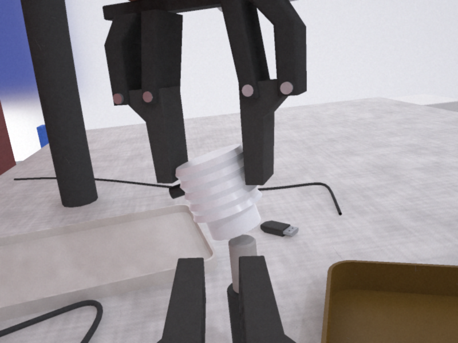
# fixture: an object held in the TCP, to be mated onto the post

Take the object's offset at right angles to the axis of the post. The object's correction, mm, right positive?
2 mm
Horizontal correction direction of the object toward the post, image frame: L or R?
R
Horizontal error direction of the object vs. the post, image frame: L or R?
L
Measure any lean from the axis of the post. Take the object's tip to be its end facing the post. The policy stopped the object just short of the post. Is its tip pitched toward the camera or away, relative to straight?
Its tip is pitched toward the camera.
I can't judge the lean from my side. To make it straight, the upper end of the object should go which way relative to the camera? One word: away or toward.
toward
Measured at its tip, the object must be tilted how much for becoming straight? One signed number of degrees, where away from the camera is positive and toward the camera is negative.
+7°
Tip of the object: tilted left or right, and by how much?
Right by 15°
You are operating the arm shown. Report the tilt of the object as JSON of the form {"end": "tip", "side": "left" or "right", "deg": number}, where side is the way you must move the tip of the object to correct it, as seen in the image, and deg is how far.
{"end": "tip", "side": "left", "deg": 15}
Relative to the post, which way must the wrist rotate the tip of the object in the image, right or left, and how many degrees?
Left, 15 degrees
